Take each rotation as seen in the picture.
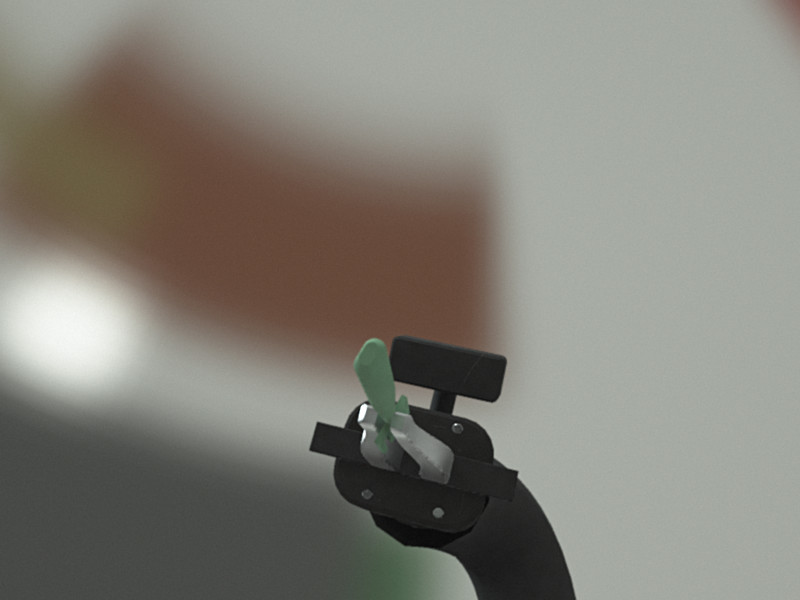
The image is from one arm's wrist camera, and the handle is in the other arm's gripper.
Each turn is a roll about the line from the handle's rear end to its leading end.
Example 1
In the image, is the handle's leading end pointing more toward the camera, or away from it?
Toward
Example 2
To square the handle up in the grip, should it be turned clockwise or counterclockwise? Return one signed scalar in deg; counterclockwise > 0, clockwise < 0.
16.7
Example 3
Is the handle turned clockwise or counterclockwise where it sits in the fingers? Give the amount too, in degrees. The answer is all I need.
Clockwise, 16.7 degrees
